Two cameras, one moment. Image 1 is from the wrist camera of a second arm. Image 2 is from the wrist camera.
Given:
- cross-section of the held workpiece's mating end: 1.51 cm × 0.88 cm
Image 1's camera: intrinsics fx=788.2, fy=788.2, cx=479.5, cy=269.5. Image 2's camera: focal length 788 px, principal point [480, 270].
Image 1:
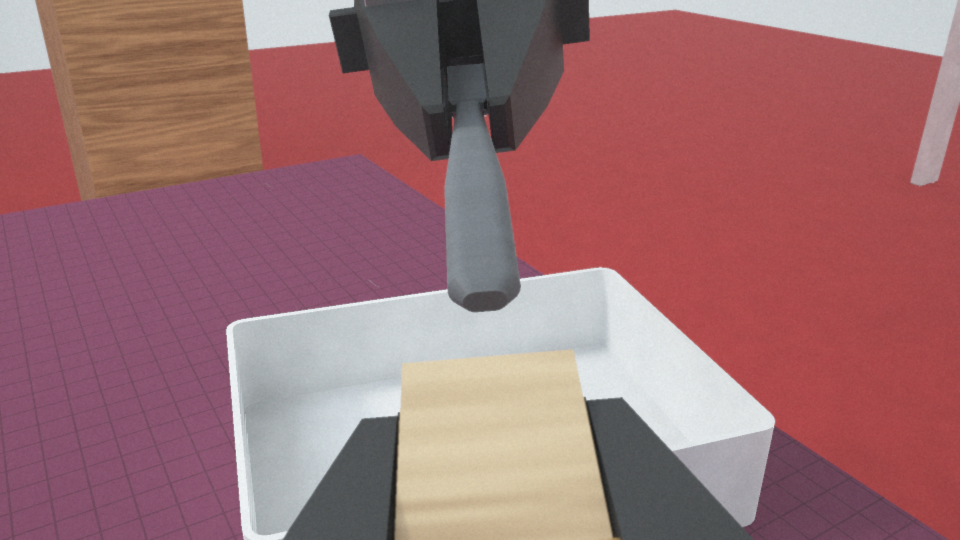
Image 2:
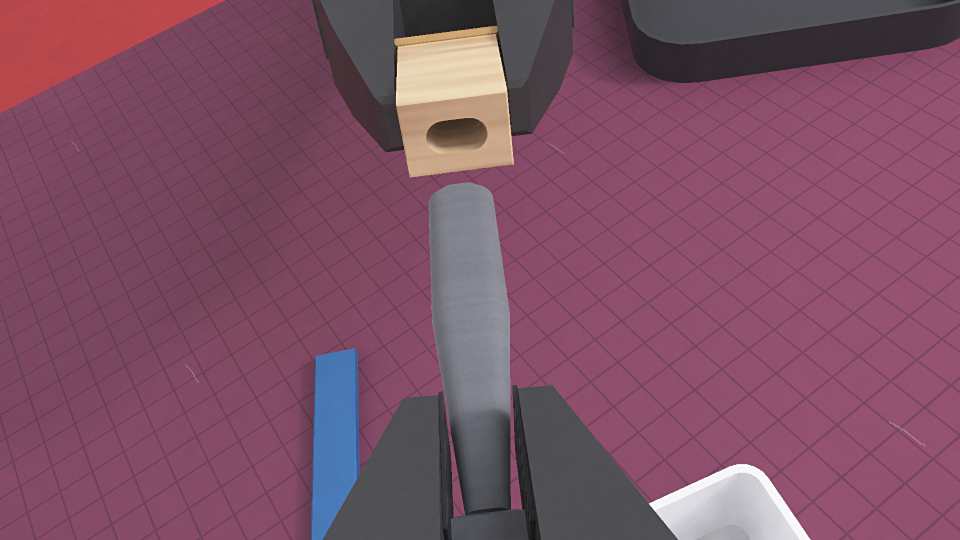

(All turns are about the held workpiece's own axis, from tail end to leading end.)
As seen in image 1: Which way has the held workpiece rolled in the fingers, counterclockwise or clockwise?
Clockwise

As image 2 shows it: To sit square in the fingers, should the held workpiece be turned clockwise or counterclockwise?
Clockwise
